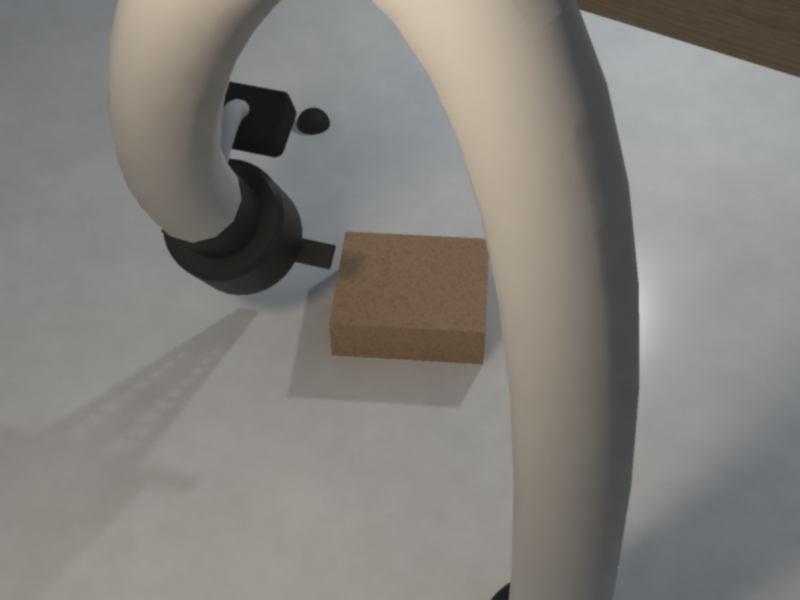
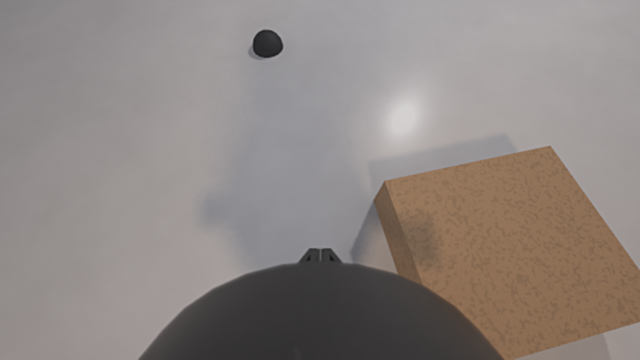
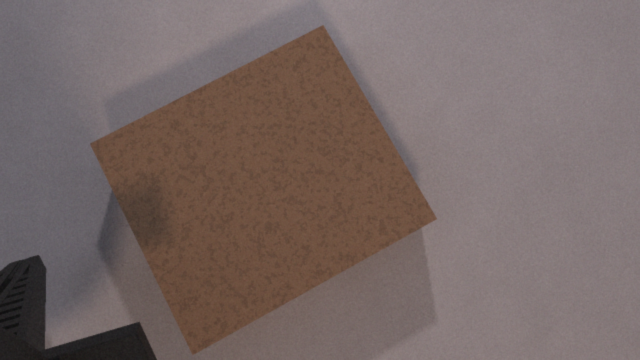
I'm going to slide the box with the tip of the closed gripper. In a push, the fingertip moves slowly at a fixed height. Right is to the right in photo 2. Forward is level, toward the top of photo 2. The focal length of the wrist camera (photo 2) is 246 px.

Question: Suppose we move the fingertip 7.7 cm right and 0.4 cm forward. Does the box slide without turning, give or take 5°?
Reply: Yes.
